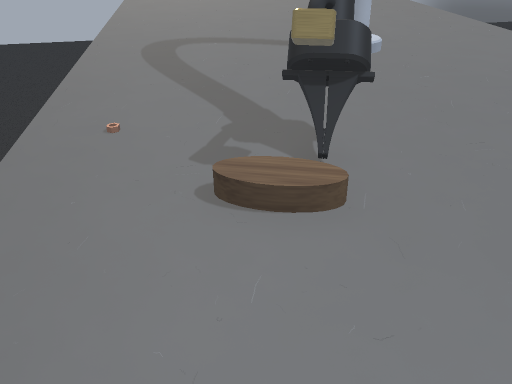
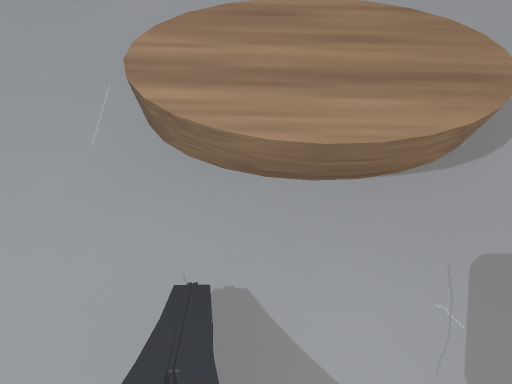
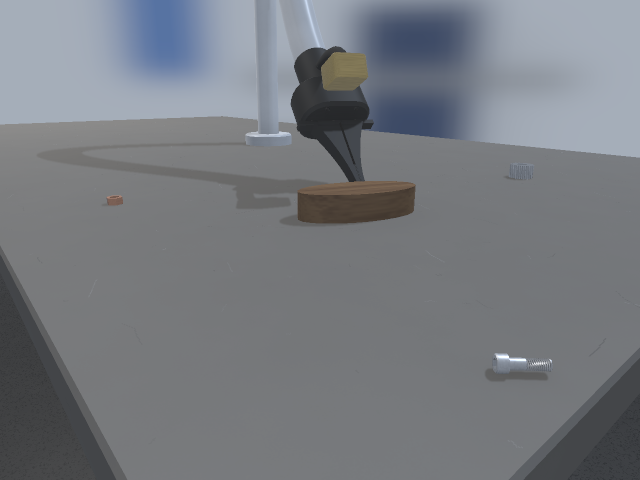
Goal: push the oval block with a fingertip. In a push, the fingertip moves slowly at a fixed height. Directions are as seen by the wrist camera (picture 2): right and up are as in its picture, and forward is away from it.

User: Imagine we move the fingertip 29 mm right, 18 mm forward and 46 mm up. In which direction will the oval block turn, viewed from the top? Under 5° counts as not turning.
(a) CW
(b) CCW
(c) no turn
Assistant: c

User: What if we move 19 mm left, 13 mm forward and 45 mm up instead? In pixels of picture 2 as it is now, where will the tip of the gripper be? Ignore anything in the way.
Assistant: [137, 133]

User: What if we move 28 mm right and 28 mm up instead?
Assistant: [304, 194]

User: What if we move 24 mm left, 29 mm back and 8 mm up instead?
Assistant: [32, 304]

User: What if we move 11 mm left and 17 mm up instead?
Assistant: [151, 235]
